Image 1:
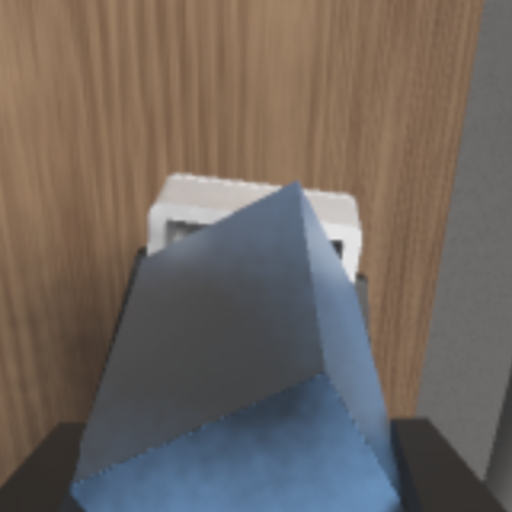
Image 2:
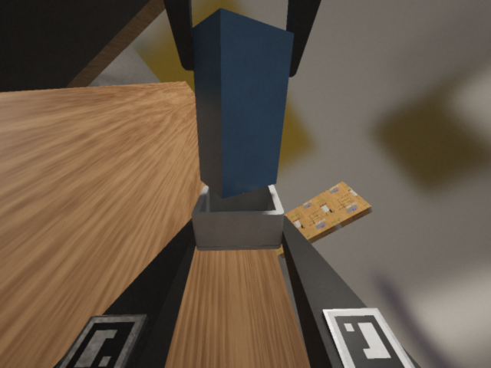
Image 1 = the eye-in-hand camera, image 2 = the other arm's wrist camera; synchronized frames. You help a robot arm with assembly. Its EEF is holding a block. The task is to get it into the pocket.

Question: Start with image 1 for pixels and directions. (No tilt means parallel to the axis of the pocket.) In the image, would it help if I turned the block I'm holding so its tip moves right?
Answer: Yes
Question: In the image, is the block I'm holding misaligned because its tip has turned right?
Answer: No
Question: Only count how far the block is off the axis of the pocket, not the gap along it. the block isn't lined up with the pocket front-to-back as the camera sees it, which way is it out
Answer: forward, toward the camera
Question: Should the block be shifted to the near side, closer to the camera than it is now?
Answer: No
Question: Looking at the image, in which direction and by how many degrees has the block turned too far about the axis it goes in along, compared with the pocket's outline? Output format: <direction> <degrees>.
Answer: counterclockwise 34
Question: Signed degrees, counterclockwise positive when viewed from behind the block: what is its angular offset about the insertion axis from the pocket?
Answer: +34
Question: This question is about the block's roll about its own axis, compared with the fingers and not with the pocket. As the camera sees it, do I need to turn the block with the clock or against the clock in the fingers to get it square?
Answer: with
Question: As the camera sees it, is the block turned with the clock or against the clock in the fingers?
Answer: against
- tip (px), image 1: (249, 273)
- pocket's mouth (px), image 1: (248, 291)
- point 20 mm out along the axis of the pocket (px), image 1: (242, 331)
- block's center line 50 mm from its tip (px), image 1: (246, 397)
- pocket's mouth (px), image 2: (238, 197)
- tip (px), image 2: (238, 182)
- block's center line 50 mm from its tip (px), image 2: (240, 94)
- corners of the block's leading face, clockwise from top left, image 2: (200, 180), (249, 170), (276, 183), (222, 199)
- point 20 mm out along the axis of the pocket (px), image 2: (237, 166)
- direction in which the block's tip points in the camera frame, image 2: [-0.04, 0.91, 0.41]
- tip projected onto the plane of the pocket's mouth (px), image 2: (238, 191)
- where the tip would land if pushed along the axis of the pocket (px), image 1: (251, 261)
